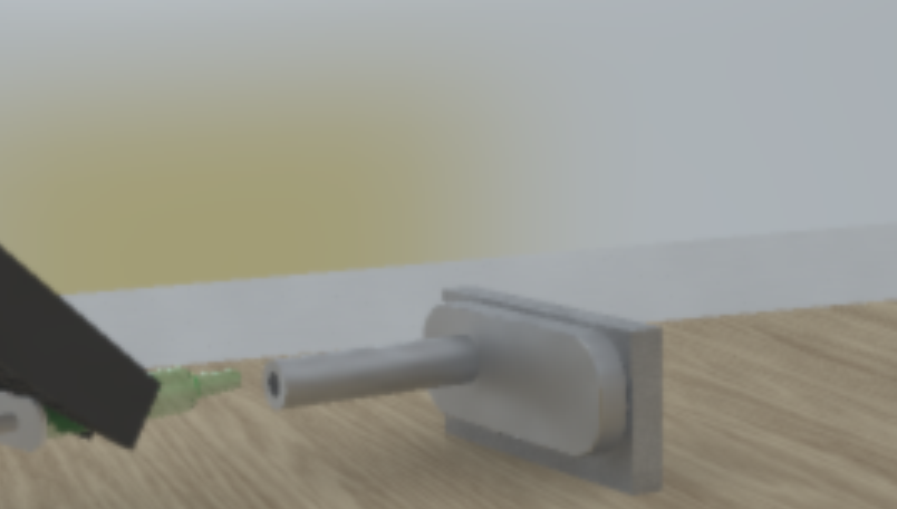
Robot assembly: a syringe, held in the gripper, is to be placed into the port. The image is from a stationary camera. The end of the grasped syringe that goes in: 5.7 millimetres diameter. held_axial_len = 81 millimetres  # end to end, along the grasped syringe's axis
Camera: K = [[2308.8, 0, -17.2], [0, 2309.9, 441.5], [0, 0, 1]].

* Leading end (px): (235, 379)
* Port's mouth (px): (274, 385)
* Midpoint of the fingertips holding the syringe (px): (120, 410)
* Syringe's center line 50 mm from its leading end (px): (70, 410)
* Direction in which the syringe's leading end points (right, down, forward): [0.81, -0.16, 0.56]
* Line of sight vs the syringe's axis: 50 degrees
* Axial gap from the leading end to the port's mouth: 11.0 mm
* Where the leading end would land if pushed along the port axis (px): (276, 373)
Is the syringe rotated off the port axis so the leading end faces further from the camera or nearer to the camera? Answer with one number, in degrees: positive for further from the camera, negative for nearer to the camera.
+16
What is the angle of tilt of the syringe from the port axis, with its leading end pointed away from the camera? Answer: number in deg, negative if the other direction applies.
+16
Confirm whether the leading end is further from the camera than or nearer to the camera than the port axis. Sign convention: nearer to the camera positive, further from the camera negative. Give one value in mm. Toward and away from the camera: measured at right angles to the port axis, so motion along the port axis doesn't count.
+2.3
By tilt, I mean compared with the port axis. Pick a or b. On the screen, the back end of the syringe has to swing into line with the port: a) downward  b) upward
b
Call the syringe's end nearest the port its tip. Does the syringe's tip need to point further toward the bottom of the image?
Yes
